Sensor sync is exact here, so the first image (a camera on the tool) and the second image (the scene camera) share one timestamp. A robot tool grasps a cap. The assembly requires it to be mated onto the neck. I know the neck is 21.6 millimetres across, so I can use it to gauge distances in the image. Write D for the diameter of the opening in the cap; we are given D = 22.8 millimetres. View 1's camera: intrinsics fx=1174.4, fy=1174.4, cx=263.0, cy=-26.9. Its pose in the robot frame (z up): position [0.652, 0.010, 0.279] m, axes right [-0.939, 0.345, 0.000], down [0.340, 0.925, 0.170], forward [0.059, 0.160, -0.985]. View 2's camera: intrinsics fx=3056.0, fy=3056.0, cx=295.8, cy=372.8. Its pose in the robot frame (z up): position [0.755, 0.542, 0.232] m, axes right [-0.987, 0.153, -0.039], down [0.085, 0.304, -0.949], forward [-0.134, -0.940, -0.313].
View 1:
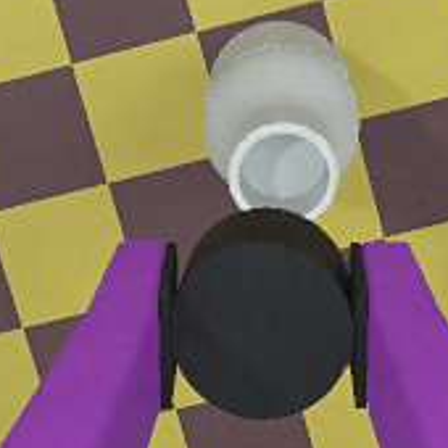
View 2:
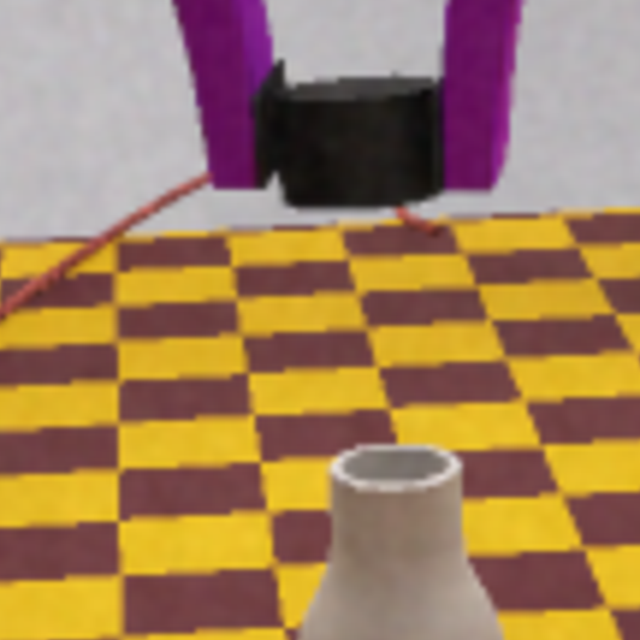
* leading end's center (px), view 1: (266, 288)
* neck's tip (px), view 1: (283, 176)
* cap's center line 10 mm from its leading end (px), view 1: (263, 312)
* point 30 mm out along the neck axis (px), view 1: (286, 237)
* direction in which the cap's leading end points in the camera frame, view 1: [0.05, -0.09, 1.00]
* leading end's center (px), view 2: (363, 196)
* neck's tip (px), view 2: (395, 464)
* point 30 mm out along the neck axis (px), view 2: (389, 287)
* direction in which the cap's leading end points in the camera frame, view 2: [0.07, 0.97, 0.22]
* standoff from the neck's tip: 45.4 mm
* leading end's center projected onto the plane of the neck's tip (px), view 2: (372, 468)
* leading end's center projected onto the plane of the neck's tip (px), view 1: (266, 186)

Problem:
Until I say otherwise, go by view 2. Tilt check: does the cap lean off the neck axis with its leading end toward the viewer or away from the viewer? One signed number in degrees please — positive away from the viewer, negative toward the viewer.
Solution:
-5.3

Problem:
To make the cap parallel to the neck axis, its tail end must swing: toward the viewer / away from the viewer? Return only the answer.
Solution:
toward

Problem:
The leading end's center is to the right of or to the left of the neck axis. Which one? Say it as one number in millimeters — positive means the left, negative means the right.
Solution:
3.7

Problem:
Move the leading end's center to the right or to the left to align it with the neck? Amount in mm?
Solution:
3.7 mm right

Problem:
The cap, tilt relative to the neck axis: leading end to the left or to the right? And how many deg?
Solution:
1.9° right

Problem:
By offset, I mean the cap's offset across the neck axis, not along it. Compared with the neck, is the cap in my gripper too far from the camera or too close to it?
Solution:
It's too close to the camera.

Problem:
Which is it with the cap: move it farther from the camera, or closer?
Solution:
Move it farther from the camera, 1.3 mm.

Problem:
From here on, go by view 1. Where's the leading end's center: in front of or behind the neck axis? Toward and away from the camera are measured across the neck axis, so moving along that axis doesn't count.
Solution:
behind

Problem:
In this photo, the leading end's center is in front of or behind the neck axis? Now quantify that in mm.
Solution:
1.9 mm behind
